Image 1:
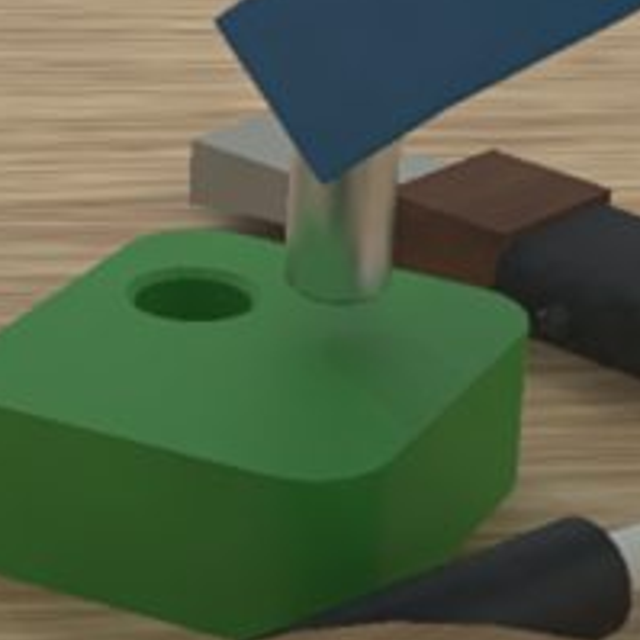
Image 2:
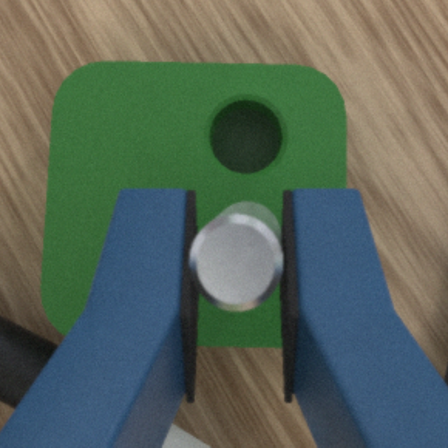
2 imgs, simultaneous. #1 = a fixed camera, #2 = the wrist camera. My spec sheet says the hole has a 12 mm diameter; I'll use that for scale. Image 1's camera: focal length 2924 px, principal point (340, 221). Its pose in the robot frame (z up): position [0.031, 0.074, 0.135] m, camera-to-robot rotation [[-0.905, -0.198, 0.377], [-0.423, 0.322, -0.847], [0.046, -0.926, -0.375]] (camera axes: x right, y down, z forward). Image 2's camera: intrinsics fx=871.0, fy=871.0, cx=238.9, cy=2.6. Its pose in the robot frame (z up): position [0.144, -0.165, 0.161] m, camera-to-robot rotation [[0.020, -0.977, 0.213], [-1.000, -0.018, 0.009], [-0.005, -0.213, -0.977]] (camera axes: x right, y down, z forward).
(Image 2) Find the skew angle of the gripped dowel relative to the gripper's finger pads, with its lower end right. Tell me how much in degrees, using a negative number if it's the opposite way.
2

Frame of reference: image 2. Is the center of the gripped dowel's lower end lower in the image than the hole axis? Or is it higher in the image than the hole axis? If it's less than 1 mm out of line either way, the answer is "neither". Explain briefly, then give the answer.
Lower end at (247, 235), hole at (245, 136)
Gap along the axis ≈ 4.2 mm
Pushed straight in, it lands at (247, 234)
Its miss has a component of 98.4 px down in the image
Scale that way ≈ 6.36 px/mm
Offset = 98.4 / 6.36 = 15.5 mm
Answer: lower

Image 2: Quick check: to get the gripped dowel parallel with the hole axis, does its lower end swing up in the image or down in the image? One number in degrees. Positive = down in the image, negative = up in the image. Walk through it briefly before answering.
Lower end at (247, 235)
30 mm back along its center line: (239, 255)
If it were straight, that would be at (248, 247)
The difference has a component of 7.5 px down in the image
At about 8.63 px/mm, that's 7.5 / 8.63 = 0.9 mm
Its top leans asin(0.9 / 30) = 2° that way, so its lower end points up in the image
Answer: 2

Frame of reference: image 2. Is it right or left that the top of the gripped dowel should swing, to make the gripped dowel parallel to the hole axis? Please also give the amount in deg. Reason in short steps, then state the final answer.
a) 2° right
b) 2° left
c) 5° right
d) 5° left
Lower end at (247, 235)
30 mm back along its center line: (239, 255)
If it were straight, that would be at (248, 247)
The difference has a component of 9.1 px left
At about 8.31 px/mm, that's 9.1 / 8.31 = 1.1 mm
Its top leans asin(1.1 / 30) = 2° that way, so its lower end points right
Answer: a
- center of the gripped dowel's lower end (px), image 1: (337, 285)
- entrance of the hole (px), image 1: (193, 293)
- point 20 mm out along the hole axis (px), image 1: (199, 105)
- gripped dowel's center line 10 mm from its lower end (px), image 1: (342, 192)
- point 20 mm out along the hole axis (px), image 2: (246, 127)
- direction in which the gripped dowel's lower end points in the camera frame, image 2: [0.04, 0.18, 0.98]
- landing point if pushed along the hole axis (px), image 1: (335, 324)
